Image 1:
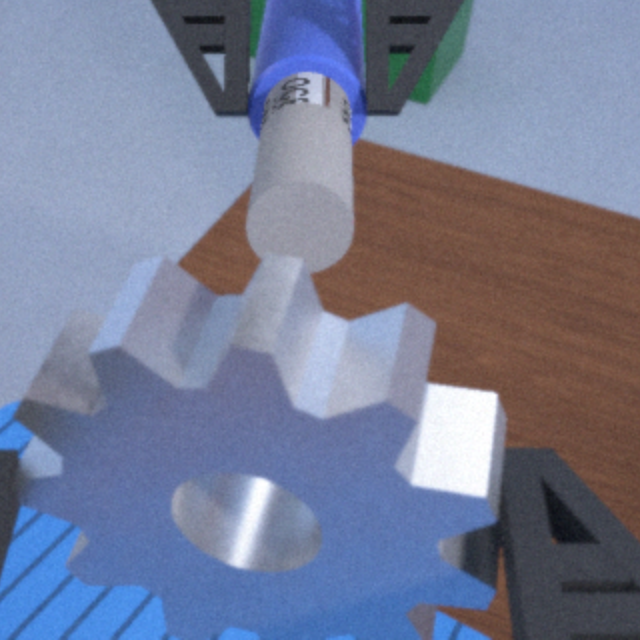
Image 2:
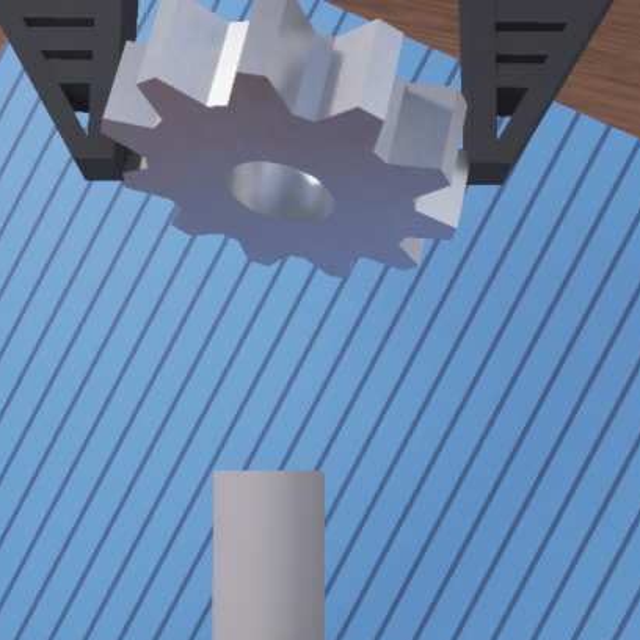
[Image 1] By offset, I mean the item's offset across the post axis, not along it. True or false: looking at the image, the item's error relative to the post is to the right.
False
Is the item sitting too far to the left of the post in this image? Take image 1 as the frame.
Yes
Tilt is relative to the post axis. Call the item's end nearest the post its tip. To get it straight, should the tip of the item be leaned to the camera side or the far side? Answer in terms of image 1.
Lean it 11° to the far side.
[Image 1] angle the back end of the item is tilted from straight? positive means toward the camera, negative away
-11°
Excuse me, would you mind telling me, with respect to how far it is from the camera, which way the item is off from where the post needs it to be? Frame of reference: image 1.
Too far from the camera
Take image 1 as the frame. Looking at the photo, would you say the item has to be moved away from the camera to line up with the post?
No
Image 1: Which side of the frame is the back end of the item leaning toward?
Left
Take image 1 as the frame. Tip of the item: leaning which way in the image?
Right
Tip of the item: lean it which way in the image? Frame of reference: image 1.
Left
